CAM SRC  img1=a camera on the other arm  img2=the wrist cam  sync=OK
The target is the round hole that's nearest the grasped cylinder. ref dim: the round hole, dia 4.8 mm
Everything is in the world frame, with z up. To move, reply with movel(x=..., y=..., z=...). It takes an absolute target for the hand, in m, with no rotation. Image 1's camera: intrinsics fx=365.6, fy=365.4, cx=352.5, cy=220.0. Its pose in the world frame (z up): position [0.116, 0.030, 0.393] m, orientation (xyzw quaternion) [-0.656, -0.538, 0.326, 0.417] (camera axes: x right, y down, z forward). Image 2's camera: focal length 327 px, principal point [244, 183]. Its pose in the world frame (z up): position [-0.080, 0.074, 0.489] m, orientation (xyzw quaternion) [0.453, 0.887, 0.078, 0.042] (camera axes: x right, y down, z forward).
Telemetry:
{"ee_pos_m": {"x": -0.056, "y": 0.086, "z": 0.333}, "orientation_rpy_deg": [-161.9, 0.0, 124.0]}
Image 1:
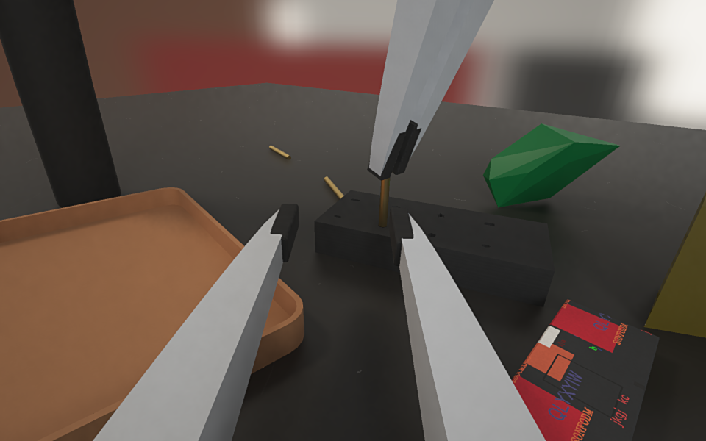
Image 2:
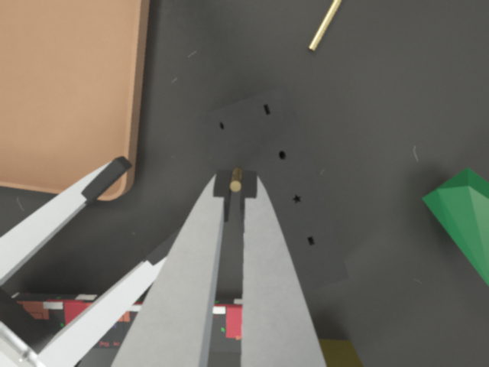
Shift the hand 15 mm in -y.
movel(x=-0.056, y=0.071, z=0.333)

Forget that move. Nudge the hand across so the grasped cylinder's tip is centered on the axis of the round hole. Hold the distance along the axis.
movel(x=-0.056, y=0.086, z=0.333)
